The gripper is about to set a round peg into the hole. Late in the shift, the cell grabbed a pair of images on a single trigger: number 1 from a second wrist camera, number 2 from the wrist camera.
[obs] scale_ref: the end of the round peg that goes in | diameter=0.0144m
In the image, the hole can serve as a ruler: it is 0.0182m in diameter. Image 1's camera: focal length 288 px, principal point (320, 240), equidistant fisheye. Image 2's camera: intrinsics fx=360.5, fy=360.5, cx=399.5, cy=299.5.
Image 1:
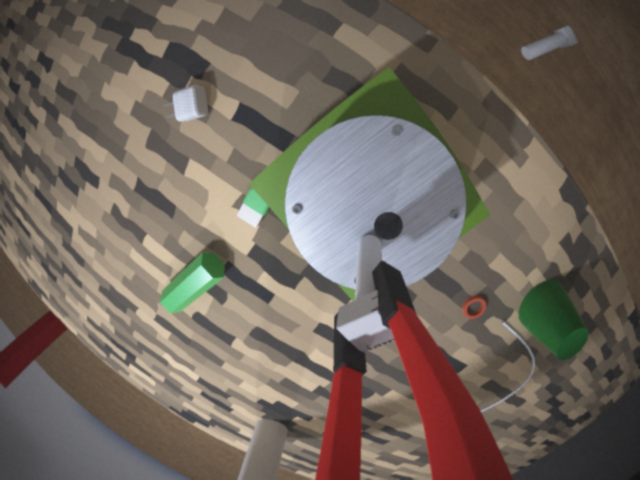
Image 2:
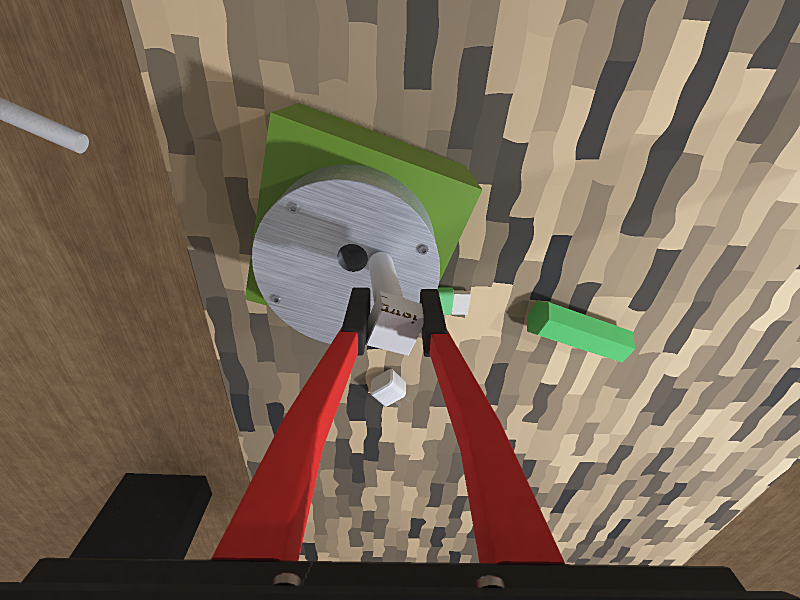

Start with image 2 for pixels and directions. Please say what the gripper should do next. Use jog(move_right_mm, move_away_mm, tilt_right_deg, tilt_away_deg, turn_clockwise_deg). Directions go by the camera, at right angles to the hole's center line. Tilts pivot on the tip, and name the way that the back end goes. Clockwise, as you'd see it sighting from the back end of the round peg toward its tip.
jog(-16.8, 0.3, -7, 5, 0)
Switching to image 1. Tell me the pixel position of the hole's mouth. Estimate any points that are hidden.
(388, 226)
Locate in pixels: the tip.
(369, 245)
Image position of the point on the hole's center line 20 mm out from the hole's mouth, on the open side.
(392, 238)
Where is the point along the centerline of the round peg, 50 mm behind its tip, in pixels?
(369, 298)
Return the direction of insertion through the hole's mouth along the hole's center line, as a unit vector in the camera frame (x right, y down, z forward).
[0.13, -0.37, 0.92]
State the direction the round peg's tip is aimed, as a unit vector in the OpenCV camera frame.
[0.14, -0.50, 0.85]
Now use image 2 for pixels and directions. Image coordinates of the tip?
(380, 263)
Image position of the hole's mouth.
(352, 258)
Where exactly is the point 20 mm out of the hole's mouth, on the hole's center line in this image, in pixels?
(348, 274)
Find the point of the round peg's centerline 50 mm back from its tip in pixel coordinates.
(390, 305)
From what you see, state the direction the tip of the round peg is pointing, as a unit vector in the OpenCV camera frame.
[-0.14, -0.48, 0.86]
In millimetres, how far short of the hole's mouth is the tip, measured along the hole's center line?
1 mm
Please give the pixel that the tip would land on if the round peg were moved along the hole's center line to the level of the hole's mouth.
(380, 262)
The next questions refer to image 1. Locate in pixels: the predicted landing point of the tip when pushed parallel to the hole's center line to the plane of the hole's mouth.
(369, 244)
